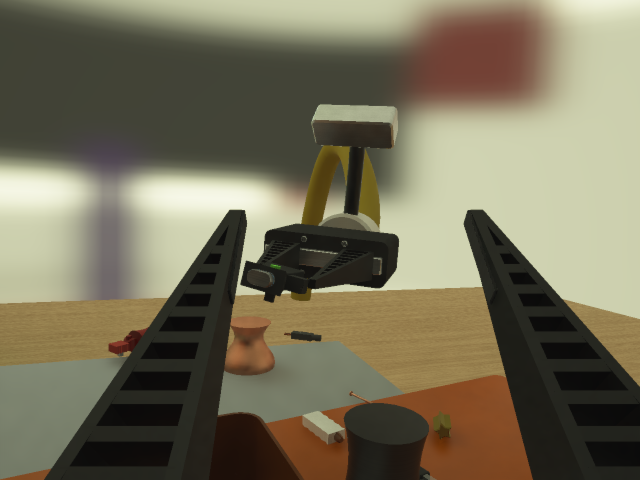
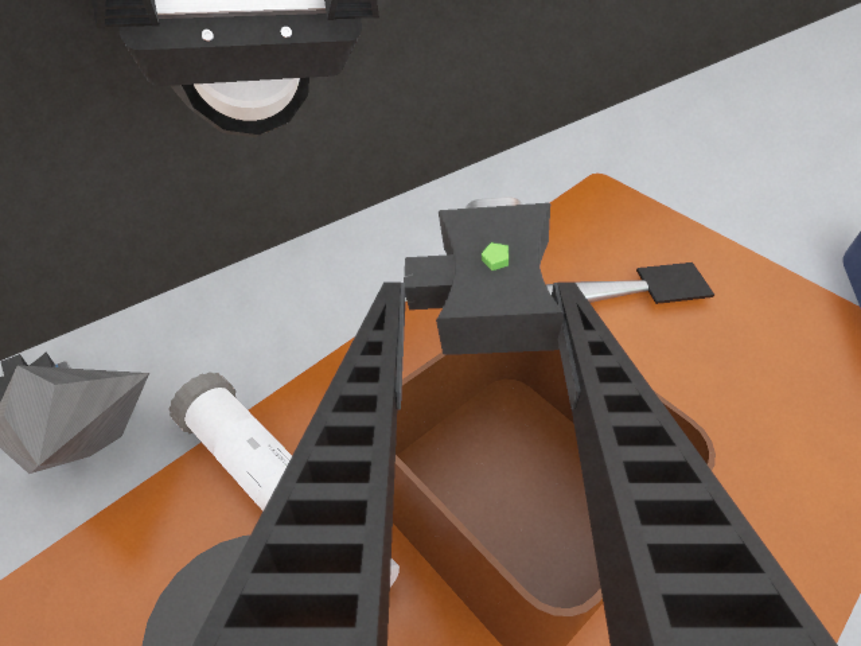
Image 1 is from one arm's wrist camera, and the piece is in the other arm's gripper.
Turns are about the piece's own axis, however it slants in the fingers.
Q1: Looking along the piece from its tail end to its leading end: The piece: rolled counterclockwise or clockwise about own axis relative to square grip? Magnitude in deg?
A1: 7° counterclockwise

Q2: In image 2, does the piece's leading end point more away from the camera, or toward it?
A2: away
